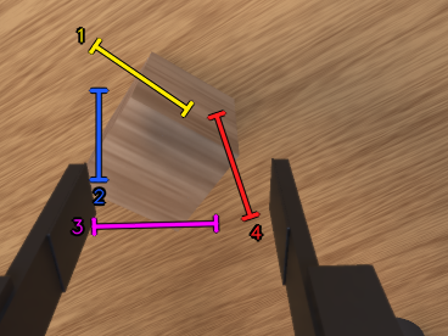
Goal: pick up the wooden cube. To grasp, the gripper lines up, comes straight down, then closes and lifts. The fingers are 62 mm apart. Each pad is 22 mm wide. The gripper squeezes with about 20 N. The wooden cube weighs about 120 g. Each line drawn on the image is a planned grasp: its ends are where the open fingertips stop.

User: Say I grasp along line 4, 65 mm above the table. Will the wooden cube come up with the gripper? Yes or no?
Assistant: No
